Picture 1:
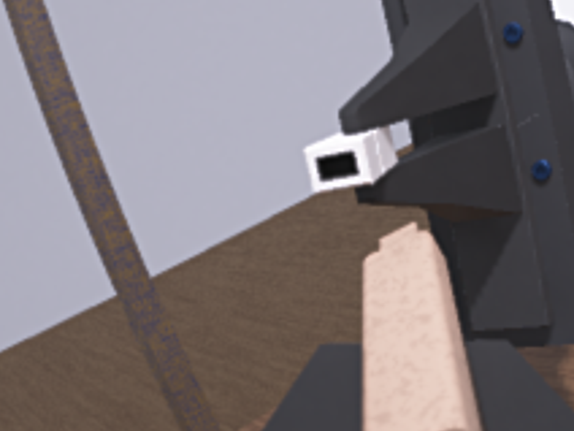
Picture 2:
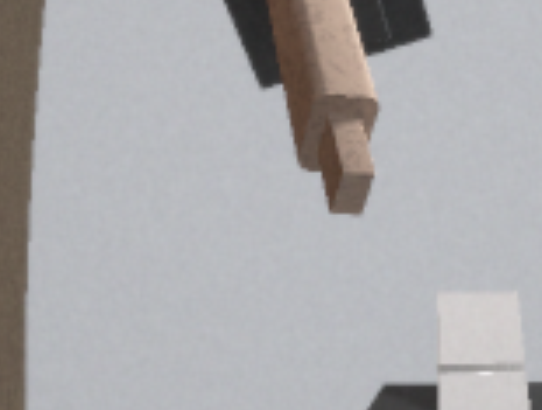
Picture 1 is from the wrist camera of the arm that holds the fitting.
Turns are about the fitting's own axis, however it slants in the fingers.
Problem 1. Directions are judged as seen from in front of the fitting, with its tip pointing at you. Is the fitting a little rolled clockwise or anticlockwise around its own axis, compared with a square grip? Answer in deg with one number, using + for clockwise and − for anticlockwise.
27.6
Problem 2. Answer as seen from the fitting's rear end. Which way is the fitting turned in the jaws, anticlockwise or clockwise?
Anticlockwise
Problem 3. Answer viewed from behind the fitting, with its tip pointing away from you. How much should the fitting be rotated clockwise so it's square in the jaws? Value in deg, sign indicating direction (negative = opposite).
27.6
